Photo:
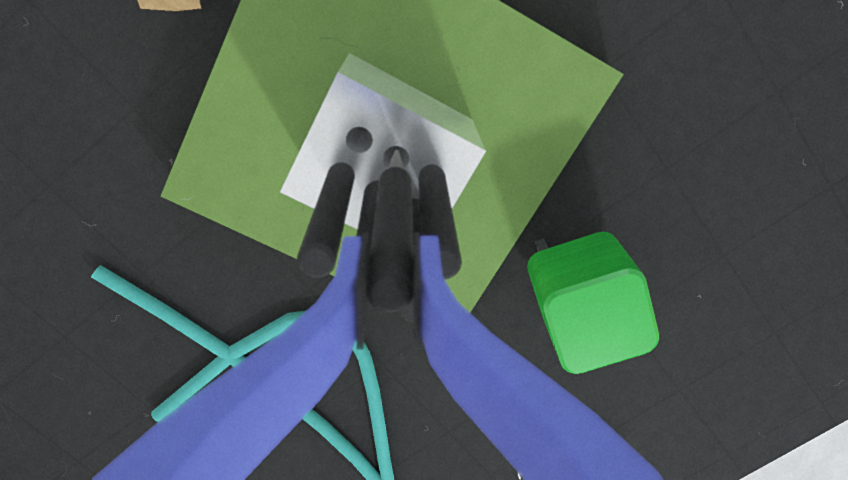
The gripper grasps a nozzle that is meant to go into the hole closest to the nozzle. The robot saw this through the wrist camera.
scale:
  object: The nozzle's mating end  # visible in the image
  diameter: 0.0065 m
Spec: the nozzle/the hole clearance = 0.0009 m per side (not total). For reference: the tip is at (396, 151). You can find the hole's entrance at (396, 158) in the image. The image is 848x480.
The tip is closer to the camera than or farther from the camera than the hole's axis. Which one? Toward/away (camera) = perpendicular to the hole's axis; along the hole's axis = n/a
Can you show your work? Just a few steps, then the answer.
Tip at (396, 151), hole at (396, 158)
Gap along the axis ≈ 0.2 mm
Pushed straight in, it lands at (396, 151)
Its miss has a component of 7.1 px closer to the camera
Scale that way ≈ 3.12 px/mm
Offset = 7.1 / 3.12 = 2.3 mm
Answer: Closer

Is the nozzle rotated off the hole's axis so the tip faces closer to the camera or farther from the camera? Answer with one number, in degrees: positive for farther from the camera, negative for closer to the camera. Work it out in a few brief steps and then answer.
If it were straight, the nozzle would be seen about 16° from end-on
It's seen about 16° from end-on
Its back end leans 16 - 16 = 0°
Answer: 0

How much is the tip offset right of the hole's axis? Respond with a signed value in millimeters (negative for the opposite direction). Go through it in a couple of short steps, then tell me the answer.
Tip at (396, 151), hole at (396, 158)
Gap along the axis ≈ 0.2 mm
Pushed straight in, it lands at (396, 151)
Its miss has a component of 0.4 px right
Scale that way ≈ 3.22 px/mm
Offset = 0.4 / 3.22 = 0.1 mm
Answer: 0.1
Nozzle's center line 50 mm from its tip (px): (394, 208)
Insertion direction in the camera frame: [-0.03, -0.39, 0.92]
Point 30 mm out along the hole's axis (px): (394, 189)
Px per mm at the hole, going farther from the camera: 3.1
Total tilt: 0°
